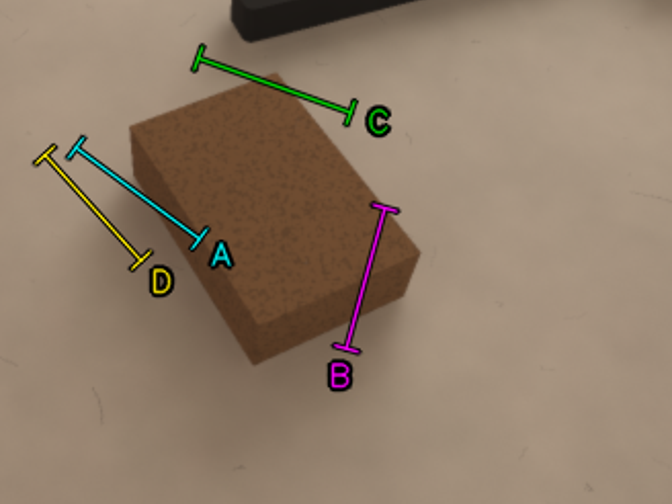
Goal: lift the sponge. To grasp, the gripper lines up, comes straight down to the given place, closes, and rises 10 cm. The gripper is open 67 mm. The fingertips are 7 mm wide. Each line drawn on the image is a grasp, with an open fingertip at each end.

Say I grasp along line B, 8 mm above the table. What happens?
It slips out as the fingers close.
